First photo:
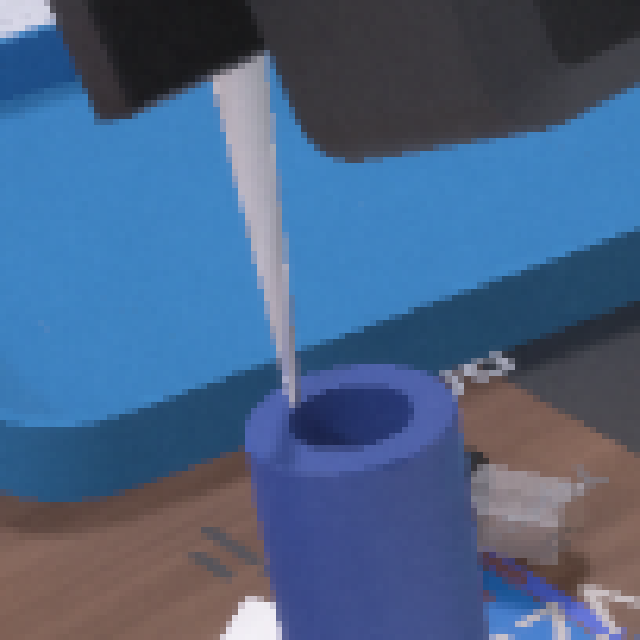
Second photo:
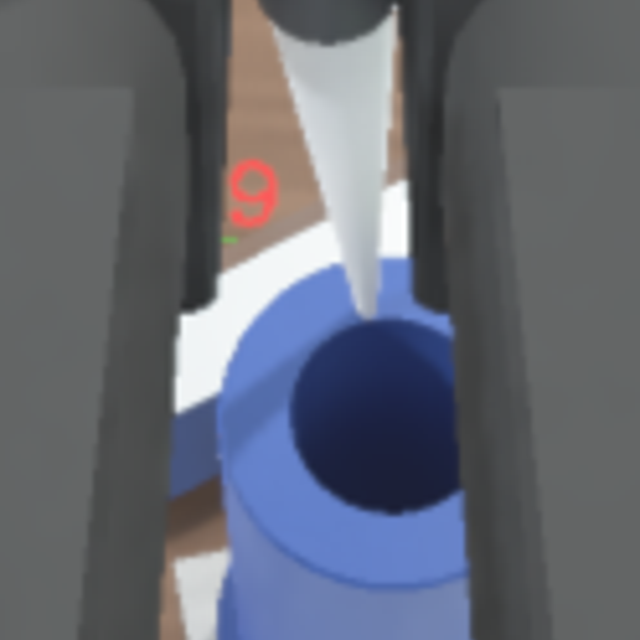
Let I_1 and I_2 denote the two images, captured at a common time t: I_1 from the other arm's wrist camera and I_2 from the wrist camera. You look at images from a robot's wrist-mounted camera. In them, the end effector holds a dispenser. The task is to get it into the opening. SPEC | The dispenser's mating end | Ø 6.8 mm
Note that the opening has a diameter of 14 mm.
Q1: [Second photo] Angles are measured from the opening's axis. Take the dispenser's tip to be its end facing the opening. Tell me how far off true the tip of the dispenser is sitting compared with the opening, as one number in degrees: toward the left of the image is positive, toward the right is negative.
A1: -3°
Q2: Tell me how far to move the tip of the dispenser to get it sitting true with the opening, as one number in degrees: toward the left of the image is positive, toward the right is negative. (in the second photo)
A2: 3°
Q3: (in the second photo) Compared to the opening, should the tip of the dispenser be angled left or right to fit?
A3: Left.
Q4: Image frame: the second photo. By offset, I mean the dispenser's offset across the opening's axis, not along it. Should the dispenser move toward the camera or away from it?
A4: toward
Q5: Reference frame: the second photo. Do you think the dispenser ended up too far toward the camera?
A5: No
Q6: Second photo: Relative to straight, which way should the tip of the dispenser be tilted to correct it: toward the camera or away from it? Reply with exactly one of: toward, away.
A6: toward
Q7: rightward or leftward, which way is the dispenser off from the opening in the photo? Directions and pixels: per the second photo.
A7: leftward
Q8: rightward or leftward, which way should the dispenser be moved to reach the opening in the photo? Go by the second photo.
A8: rightward
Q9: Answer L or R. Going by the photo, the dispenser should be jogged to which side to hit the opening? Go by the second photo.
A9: R
